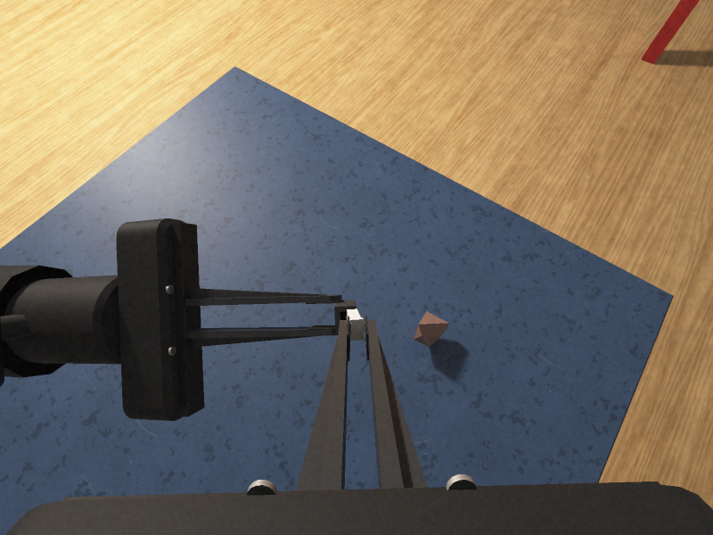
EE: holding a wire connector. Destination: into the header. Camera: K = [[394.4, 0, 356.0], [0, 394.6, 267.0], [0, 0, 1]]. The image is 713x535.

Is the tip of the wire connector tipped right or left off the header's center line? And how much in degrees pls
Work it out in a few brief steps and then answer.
Tip at [352, 316]
20 mm back along its center line: [357, 330]
If it were straight, that would be at [352, 322]
The difference has a component of 4.4 px right
At about 2.54 px/mm, that's 4.4 / 2.54 = 1.7 mm
Its back end leans asin(1.7 / 20) = 5° that way, so its tip points left
Answer: Left, 5°

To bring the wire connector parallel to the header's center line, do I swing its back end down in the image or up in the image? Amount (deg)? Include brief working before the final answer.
Tip at [352, 316]
20 mm back along its center line: [357, 330]
If it were straight, that would be at [352, 322]
The difference has a component of 7.6 px down in the image
At about 2.55 px/mm, that's 7.6 / 2.55 = 3.0 mm
Its back end leans asin(3.0 / 20) = 9° that way, so its tip points up in the image
Answer: Up, 9°

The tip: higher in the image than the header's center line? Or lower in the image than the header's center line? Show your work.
Tip at [352, 316], header at [346, 319]
Gap along the axis ≈ 6.7 mm
Pushed straight in, it lands at [352, 315]
Its miss has a component of 4.7 px up in the image
Scale that way ≈ 2.18 px/mm
Offset = 4.7 / 2.18 = 2.2 mm
Answer: Higher

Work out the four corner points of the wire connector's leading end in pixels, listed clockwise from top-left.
[346, 309], [356, 308], [357, 324], [347, 324]

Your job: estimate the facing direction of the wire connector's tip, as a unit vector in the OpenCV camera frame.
[-0.11, -0.14, 0.98]

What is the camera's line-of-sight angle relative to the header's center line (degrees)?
7°
